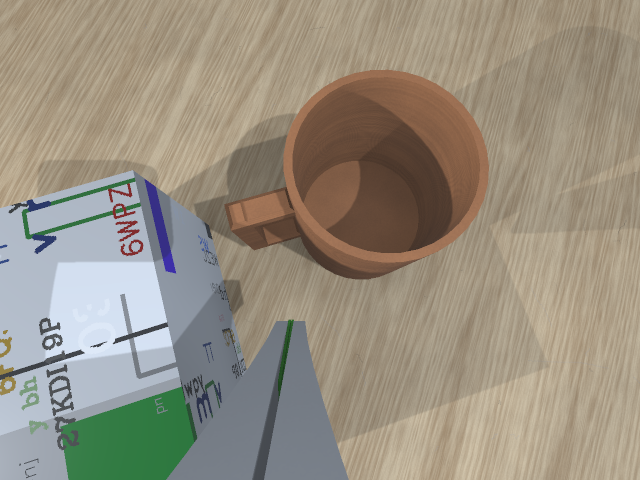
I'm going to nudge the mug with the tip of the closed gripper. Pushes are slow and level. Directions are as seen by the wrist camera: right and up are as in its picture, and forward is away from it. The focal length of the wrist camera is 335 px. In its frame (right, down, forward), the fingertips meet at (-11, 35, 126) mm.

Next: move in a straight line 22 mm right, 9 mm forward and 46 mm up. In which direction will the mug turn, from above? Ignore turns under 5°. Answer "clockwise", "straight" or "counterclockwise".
straight

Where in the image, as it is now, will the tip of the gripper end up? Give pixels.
(347, 213)

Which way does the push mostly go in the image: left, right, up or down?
up

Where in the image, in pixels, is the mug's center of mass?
(357, 202)

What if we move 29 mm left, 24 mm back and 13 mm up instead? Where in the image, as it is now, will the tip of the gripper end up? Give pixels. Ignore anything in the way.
(188, 314)

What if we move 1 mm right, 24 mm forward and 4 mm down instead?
(297, 329)
